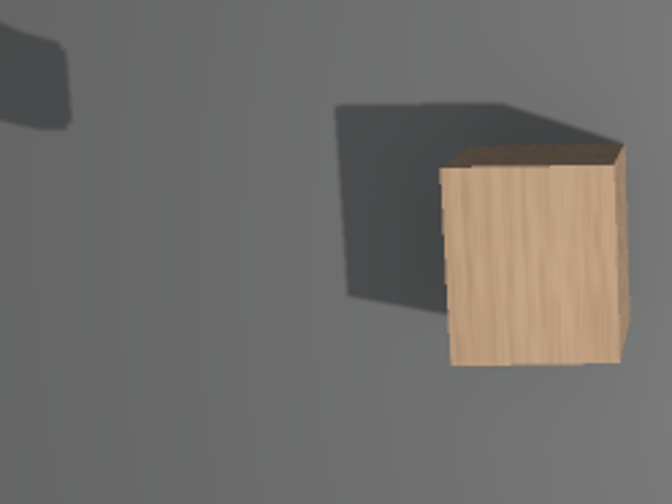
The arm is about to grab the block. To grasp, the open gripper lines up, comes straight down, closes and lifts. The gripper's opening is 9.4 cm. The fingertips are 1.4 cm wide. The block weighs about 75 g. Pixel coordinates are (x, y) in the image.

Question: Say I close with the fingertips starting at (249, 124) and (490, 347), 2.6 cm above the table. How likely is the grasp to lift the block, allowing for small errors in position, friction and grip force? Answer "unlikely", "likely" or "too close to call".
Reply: unlikely
